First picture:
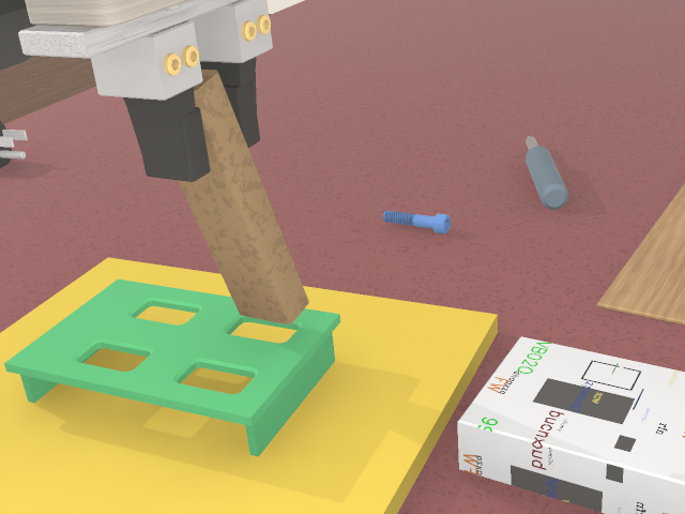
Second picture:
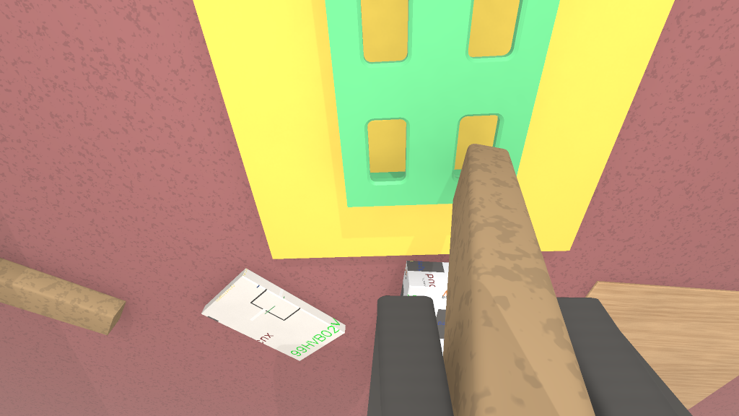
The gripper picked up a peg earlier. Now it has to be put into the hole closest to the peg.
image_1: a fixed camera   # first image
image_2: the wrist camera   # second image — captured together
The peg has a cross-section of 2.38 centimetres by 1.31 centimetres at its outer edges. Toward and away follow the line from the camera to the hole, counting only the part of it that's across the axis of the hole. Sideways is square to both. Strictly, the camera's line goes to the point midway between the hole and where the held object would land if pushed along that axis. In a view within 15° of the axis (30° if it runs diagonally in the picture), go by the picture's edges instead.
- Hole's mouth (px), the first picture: [262, 327]
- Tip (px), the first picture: [273, 307]
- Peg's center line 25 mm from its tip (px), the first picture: [249, 250]
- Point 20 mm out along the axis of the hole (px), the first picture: [255, 277]
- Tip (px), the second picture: [479, 179]
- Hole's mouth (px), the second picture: [476, 150]
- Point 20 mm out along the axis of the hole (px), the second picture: [493, 179]
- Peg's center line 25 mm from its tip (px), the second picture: [482, 217]
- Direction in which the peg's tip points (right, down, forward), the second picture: [0.24, -0.49, 0.84]
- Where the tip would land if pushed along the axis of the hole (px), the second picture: [472, 166]
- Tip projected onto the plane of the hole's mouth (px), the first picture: [277, 330]
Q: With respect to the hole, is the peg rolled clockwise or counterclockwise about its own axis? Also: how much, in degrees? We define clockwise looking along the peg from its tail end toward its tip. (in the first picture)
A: Clockwise, 8.4°
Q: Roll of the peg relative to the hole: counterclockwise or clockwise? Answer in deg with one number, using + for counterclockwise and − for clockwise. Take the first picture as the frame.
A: -8.4
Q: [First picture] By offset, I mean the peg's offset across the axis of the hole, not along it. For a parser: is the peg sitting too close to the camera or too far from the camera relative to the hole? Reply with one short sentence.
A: It is too close to the camera.
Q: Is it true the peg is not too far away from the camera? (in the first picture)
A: Yes
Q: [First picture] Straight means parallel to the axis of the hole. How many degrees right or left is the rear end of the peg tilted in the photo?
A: 12.3° left.
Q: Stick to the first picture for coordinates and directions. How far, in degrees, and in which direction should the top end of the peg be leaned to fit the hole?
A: 12.3° to the right
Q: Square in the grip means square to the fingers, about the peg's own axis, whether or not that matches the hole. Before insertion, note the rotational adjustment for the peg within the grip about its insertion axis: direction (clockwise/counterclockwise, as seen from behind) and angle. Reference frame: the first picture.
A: Counterclockwise, 6.1°
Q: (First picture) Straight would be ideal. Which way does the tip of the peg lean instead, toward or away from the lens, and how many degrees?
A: Away from the lens, 7.9°
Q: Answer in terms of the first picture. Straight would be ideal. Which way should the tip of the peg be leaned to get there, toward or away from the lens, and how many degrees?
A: Toward the lens, 7.9°
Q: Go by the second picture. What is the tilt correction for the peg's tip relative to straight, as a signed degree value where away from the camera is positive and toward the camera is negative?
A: -12.2°
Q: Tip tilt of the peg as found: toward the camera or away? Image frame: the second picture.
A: As found, the tip is tilted 12.2° away from the camera.
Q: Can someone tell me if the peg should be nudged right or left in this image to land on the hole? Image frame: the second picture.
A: It should be nudged right.
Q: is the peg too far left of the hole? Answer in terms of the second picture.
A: yes
